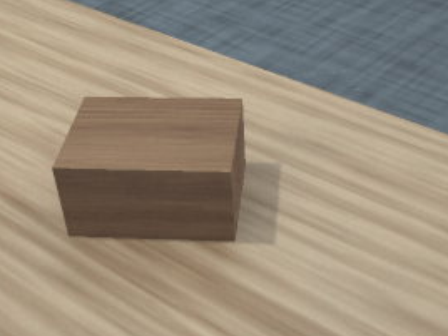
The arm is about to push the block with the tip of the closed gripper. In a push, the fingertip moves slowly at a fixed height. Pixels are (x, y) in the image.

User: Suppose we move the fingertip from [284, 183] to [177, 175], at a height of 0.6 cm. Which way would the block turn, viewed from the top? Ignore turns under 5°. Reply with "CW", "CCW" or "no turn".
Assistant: CCW

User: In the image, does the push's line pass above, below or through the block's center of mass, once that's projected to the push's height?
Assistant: Above it

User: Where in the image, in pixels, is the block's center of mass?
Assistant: [156, 166]

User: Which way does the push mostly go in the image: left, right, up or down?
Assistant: left
